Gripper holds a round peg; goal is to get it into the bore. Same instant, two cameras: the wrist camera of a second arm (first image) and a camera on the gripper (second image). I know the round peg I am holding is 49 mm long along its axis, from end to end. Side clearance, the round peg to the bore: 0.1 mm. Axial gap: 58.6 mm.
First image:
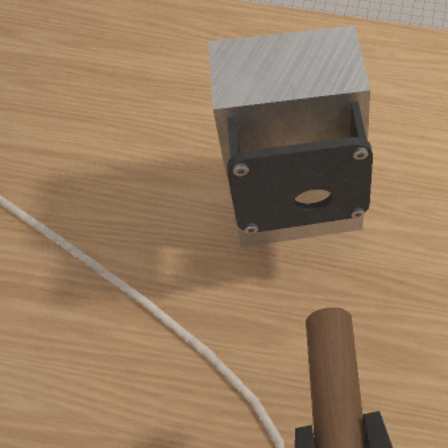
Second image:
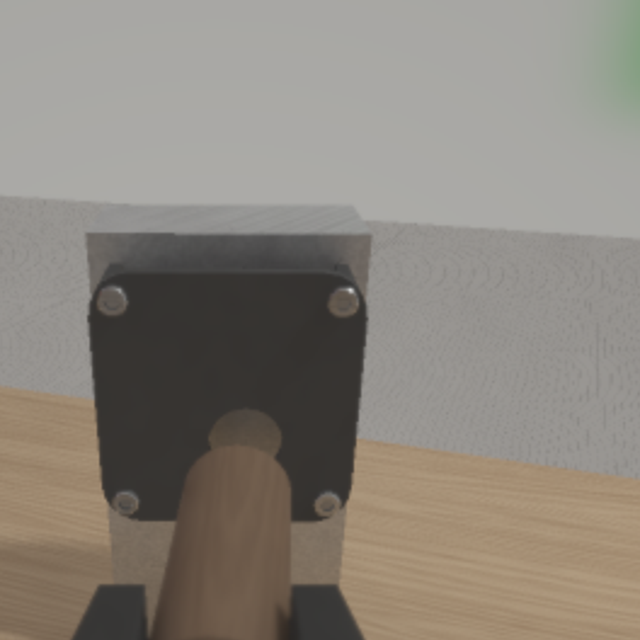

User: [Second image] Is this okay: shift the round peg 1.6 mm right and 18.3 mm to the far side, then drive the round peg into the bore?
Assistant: Not yet. Tilt the round peg's rear end 3° right, pivoting on its tip. Then make that move, and guide it straight in.
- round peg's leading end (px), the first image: (328, 315)
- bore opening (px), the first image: (313, 200)
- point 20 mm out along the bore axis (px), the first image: (319, 242)
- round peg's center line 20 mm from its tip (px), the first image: (333, 372)
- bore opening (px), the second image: (245, 444)
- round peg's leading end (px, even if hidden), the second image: (237, 490)
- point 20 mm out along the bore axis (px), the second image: (246, 484)
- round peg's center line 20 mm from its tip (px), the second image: (229, 559)
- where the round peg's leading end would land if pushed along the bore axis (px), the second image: (236, 364)
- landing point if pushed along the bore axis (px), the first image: (307, 177)
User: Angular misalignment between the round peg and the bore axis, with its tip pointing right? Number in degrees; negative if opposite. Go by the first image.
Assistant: +3
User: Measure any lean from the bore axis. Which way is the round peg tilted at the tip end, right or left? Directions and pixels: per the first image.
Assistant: Right
